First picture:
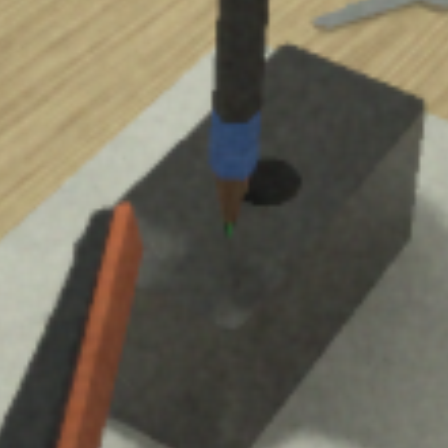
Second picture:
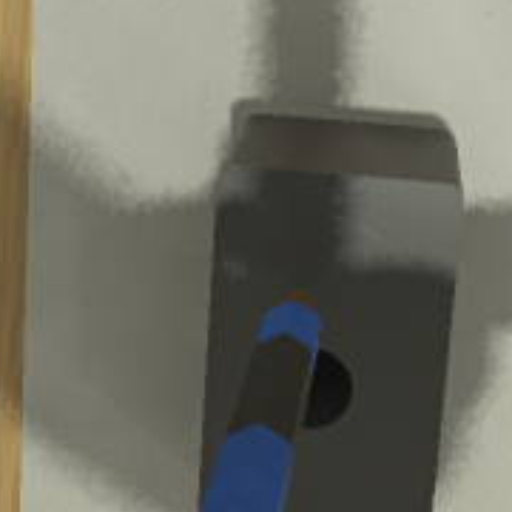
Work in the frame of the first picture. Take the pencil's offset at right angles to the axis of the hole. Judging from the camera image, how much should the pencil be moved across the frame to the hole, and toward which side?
6.9 mm toward the right

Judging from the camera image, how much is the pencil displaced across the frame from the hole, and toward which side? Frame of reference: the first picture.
6.9 mm toward the left

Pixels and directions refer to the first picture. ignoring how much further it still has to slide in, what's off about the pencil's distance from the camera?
it's too close
